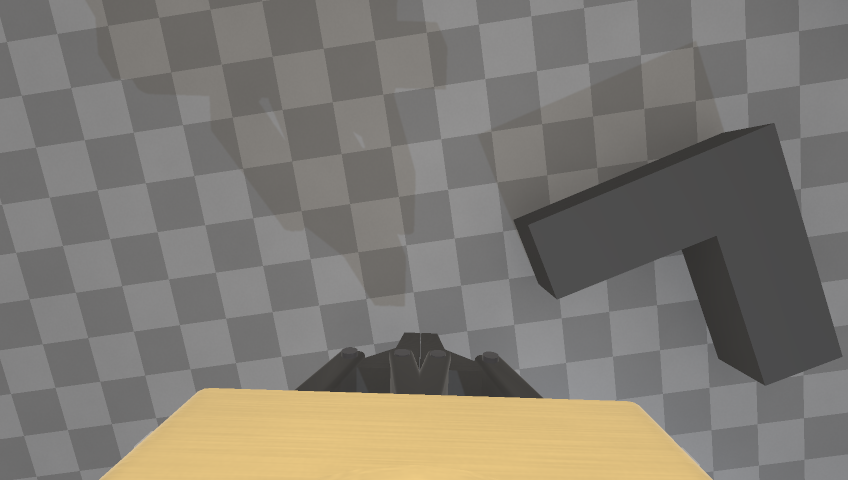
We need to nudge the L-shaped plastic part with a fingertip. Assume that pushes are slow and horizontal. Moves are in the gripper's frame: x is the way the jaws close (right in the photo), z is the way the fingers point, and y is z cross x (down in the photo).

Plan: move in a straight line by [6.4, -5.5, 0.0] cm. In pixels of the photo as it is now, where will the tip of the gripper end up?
[617, 210]

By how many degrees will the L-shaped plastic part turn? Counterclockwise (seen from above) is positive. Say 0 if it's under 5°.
-23

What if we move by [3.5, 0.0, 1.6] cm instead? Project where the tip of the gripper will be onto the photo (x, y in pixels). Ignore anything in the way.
[510, 344]
